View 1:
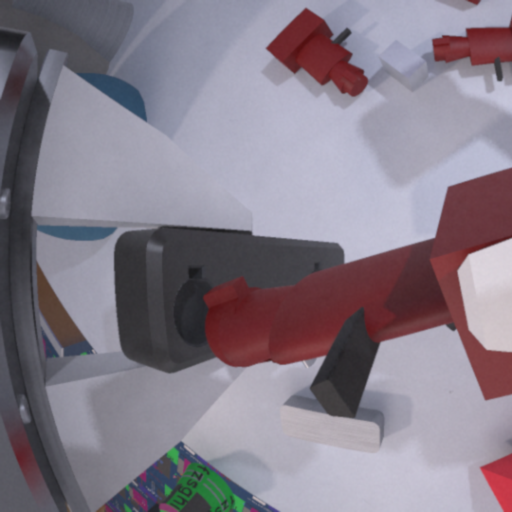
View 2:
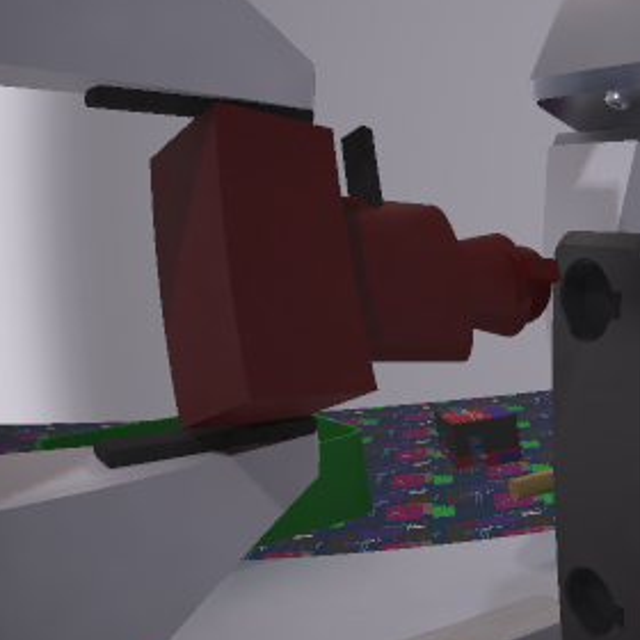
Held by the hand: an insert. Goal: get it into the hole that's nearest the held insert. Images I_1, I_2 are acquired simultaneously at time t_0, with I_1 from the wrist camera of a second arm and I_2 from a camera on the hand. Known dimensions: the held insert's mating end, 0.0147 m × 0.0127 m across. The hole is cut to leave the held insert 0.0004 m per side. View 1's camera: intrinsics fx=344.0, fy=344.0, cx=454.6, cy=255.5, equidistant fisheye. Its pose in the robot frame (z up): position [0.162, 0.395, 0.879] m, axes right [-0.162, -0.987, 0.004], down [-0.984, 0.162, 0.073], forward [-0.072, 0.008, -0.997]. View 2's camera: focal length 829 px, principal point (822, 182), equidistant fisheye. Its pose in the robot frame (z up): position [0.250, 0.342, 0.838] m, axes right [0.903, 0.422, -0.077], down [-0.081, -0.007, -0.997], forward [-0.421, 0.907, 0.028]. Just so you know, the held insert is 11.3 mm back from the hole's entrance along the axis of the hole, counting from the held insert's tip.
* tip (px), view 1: (230, 332)
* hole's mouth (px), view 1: (198, 311)
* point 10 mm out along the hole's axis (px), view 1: (232, 316)
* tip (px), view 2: (522, 285)
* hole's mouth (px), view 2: (584, 300)
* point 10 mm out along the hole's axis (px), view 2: (537, 302)
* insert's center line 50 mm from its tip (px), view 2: (265, 273)
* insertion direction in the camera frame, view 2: [0.56, 0.07, 0.82]
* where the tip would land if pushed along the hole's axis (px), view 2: (576, 284)
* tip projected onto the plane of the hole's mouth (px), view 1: (191, 326)

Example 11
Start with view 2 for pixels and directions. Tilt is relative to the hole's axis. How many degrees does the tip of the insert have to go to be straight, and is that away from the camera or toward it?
16°, toward the camera

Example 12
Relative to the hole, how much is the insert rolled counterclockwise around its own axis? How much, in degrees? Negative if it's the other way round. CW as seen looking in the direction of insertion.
22

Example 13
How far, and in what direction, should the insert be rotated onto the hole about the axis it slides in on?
22 degrees clockwise

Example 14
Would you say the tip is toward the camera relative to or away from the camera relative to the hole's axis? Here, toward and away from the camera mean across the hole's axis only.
away

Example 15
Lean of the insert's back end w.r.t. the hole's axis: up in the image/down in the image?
up

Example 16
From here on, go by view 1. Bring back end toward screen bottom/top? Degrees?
Toward screen bottom, 15°
